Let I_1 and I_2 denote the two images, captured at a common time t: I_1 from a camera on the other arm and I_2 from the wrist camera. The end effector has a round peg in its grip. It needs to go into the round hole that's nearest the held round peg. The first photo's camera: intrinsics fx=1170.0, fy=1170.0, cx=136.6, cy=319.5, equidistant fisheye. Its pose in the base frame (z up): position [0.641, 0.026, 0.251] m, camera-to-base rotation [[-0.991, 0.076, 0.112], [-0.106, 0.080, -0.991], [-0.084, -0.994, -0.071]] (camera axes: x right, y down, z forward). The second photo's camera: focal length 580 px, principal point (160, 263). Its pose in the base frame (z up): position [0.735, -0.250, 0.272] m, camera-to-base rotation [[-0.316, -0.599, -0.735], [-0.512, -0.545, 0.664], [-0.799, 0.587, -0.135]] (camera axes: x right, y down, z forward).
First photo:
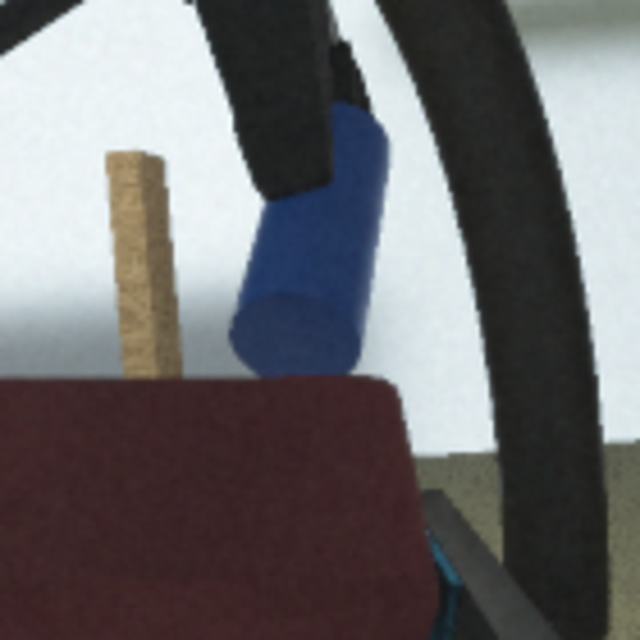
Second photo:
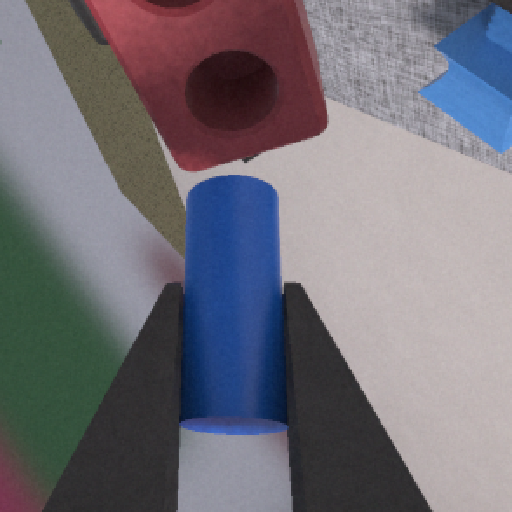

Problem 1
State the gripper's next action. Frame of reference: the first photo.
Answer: Tilt the round peg's tail end 14° to the left and 3° away from the viewer, pivoting on its tip. Shift the round peg 11.0 mm to the left and 2.4 mm away from the viewer. Then slide it straight in.
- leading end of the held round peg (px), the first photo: (295, 342)
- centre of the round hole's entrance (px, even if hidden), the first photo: (235, 476)
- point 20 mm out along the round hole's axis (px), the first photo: (229, 381)
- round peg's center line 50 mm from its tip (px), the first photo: (334, 154)
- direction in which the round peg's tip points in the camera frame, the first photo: [-0.25, 0.70, -0.67]
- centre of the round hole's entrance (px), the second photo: (231, 96)
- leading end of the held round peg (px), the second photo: (232, 200)
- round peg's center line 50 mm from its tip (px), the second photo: (233, 415)
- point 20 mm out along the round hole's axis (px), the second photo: (231, 149)
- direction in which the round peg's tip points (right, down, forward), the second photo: [0.05, -0.91, 0.42]
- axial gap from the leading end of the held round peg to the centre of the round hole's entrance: 25.0 mm
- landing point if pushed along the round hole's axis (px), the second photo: (231, 133)
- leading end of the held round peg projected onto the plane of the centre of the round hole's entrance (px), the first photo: (309, 459)
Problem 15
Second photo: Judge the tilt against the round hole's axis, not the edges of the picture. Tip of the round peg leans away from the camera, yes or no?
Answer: No
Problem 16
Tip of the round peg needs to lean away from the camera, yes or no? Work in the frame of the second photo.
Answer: Yes
